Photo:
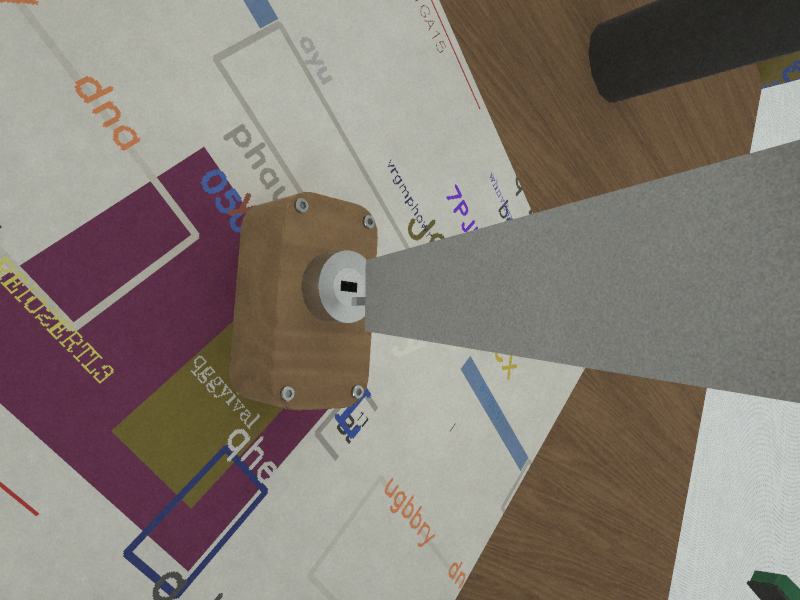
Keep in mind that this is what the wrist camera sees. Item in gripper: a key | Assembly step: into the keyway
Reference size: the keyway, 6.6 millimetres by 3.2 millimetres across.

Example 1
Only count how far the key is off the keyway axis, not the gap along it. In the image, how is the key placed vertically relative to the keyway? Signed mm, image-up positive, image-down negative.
-4.7 mm

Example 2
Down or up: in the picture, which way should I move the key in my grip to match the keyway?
up

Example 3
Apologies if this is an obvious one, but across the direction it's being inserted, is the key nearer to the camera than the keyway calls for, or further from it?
nearer
